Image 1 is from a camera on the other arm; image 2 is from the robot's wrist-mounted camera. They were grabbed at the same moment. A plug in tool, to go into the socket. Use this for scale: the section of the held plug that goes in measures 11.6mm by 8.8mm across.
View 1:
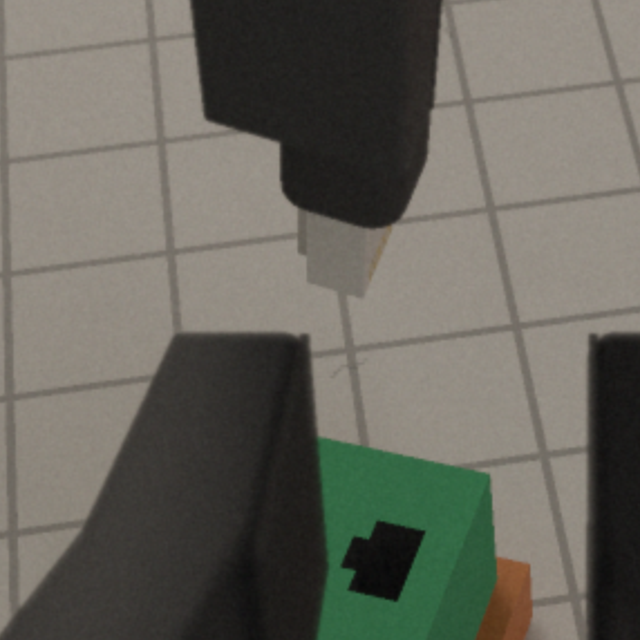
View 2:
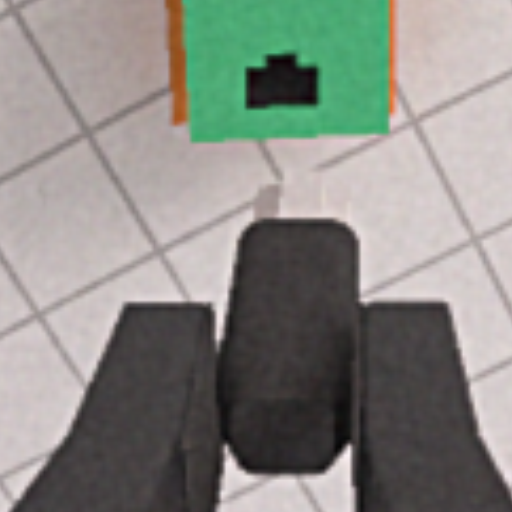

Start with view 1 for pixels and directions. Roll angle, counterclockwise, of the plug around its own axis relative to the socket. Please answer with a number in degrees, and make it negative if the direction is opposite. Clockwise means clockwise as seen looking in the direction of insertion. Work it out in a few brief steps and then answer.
Across its tip, its midline runs from (315, 240) to (389, 263)
Matched to the socket, that would run from (315, 240) to (389, 263)
So it's rolled about 0°
Answer: 0
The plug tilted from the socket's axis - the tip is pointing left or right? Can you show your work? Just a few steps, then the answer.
Tip at (352, 251)
10 mm back along its center line: (353, 199)
If it were straight, that would be at (343, 188)
The difference has a component of 8.5 px right
At about 9.22 px/mm, that's 8.5 / 9.22 = 0.9 mm
Its tail end leans asin(0.9 / 10) = 5° that way, so its tip points left
Answer: left
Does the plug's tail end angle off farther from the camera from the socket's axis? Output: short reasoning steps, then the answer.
If it were straight, the plug would be seen about 44° from end-on
It's seen about 35° from end-on
Its tail end leans 44 - 35 = 9° closer to the camera, so its tip points farther from the camera
Answer: no
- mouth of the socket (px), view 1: (387, 560)
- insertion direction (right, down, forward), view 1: [0.01, 0.63, 0.77]
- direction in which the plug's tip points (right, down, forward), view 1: [-0.11, 0.51, 0.85]
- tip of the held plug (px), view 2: (305, 207)
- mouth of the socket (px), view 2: (282, 87)
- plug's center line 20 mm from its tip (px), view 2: (297, 288)
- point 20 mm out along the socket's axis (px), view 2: (287, 119)
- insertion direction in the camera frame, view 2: [-0.10, -0.42, 0.90]
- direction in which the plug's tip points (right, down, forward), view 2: [0.00, -0.55, 0.83]
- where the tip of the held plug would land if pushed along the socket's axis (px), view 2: (285, 90)
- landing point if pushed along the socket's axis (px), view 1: (392, 558)
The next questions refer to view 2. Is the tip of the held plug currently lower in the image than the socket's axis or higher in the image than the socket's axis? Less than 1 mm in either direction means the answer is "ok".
ok
